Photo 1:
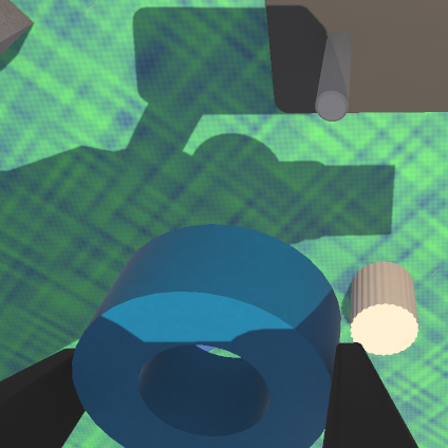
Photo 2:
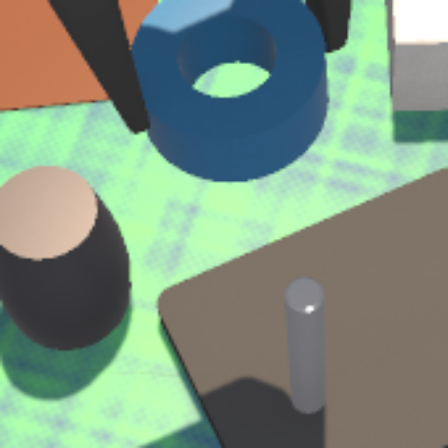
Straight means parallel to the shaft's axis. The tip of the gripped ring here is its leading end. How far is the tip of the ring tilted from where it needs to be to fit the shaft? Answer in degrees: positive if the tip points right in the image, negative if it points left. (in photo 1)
+2°
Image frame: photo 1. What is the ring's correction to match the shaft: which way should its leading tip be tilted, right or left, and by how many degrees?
Left, 2 degrees
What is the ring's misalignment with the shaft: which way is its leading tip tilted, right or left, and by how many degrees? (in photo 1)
Right, 2 degrees
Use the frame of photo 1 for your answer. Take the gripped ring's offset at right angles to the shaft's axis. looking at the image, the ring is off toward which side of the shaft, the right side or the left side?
the left side
